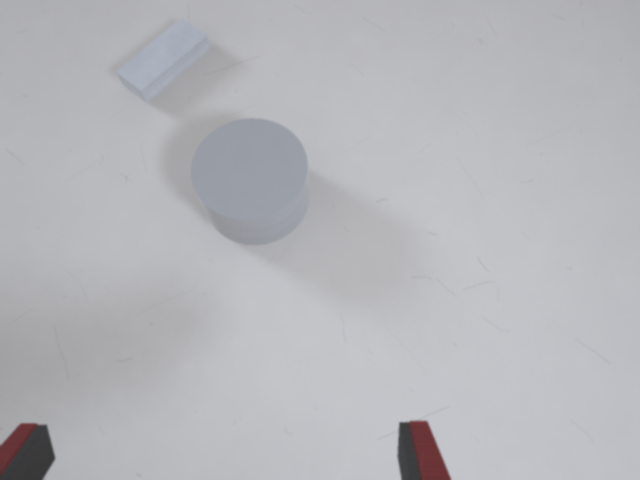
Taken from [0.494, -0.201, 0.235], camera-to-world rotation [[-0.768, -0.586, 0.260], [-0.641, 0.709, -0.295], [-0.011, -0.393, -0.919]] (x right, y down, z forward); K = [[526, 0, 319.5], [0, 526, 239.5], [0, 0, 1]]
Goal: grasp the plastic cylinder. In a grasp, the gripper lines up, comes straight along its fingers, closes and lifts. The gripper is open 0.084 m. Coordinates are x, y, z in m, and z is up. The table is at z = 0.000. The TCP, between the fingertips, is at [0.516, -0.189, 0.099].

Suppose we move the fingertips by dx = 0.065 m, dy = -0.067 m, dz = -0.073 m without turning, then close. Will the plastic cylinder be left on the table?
Yes.
